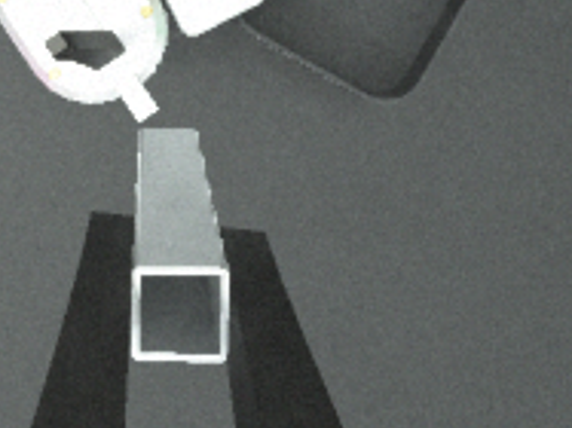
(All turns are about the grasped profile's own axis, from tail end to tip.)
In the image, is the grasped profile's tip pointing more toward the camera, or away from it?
away
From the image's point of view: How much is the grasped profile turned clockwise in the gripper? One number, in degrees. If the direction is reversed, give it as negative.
-6
